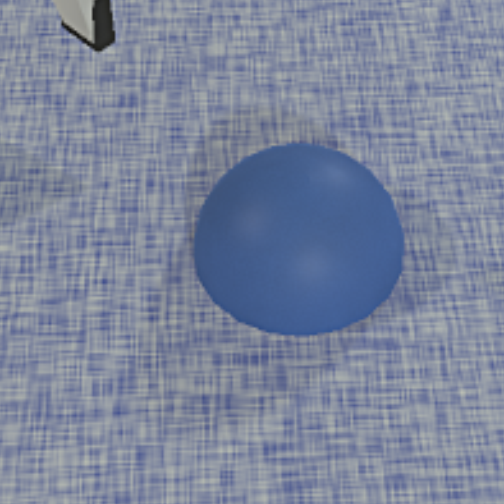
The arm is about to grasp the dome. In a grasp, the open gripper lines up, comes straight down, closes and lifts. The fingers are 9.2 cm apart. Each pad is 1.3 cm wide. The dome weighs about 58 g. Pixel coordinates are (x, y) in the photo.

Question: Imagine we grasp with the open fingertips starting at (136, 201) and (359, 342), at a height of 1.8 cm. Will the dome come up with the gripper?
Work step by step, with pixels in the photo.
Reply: Way in: clear.
The fingers overlap it by 1.0 cm from their tips.
They meet a corner or a slope.
That's too steep for friction to hold.
Answer: No.
